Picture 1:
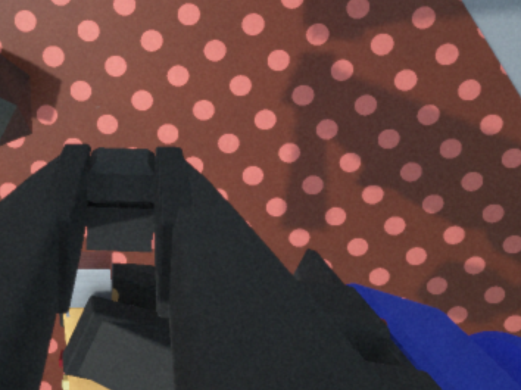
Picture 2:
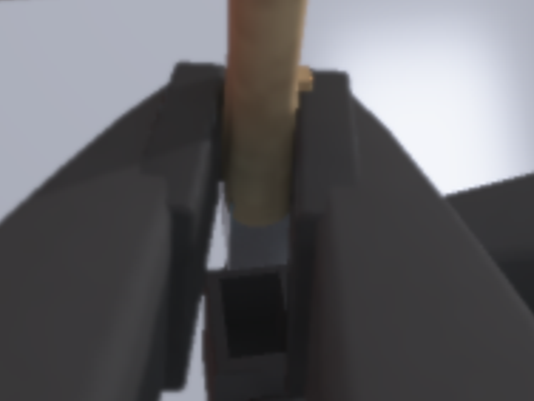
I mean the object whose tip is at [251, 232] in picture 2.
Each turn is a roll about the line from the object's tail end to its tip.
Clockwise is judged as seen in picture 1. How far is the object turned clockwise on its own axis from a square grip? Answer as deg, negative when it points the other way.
11.3
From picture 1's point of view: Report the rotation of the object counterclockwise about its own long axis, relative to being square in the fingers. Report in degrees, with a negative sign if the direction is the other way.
-11.3
